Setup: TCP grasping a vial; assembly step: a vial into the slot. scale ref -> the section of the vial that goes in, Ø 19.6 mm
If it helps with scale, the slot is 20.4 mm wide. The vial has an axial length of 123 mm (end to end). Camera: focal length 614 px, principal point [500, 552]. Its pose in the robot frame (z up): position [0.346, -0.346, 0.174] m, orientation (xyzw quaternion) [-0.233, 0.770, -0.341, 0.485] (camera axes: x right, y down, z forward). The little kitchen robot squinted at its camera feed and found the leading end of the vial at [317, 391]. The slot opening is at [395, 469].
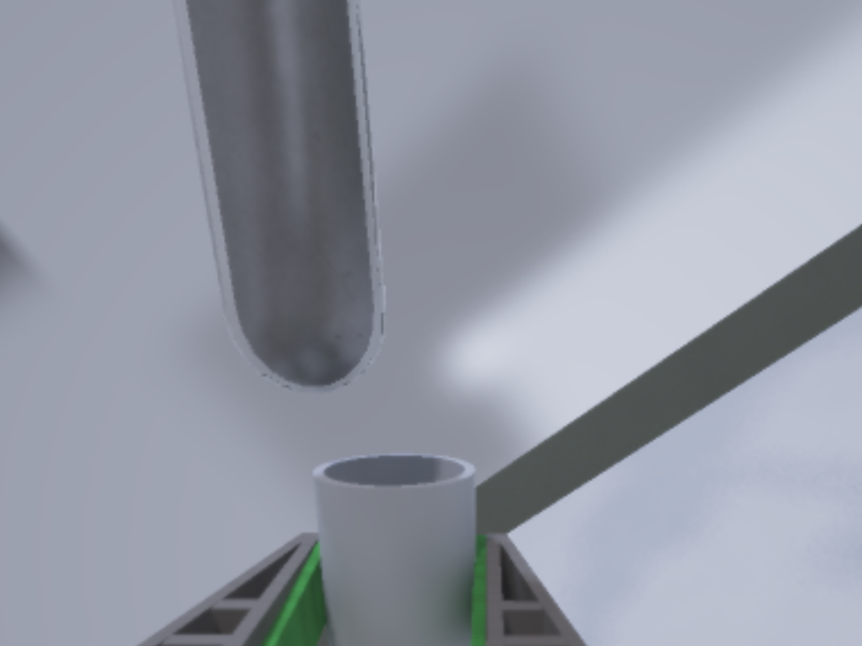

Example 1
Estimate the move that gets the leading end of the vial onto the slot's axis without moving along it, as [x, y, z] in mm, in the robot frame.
[0.8, -8.8, -5.5]
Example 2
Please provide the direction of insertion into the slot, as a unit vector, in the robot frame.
[0.29, 0.52, -0.80]
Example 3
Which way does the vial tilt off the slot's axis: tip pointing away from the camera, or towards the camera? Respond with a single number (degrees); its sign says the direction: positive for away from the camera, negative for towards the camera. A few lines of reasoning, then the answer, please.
If it were straight, the vial would be seen about 85° from end-on
It's seen about 84° from end-on
Its back end leans 85 - 84 = 1° towards the camera, so its tip points away from the camera
Final answer: 1
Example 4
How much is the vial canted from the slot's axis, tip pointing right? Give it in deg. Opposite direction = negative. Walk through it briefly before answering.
Tip at [317, 391]
30 mm back along its center line: [283, 122]
If it were straight, that would be at [293, 123]
The difference has a component of 9.9 px left
At about 9.17 px/mm, that's 9.9 / 9.17 = 1.1 mm
Its back end leans asin(1.1 / 30) = 2° that way, so its tip points right
Final answer: 2
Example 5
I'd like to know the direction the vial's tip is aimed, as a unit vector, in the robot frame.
[0.29, 0.49, -0.82]
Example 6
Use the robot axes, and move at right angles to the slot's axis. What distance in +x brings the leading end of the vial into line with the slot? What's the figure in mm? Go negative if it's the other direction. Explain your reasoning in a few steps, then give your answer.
Move right ≈ 9.9 mm, along [-0.21, -0.78, -0.59]
Move away from the camera ≈ 3.2 mm, along [0.93, -0.34, 0.11]
x: 9.9 × -0.21 + 3.2 × 0.93 = 0.9 mm
Final answer: 0.9
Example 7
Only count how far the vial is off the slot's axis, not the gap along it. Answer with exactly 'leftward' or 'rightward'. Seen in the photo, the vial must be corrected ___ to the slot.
rightward
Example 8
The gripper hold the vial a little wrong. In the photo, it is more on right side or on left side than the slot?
Left side
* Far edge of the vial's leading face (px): [317, 390]
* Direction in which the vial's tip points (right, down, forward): [0.02, 0.93, 0.36]
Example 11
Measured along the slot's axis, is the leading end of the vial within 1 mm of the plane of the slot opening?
No
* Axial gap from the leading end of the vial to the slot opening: 11.4 mm
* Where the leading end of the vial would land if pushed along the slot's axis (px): [324, 476]
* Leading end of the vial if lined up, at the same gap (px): [391, 388]
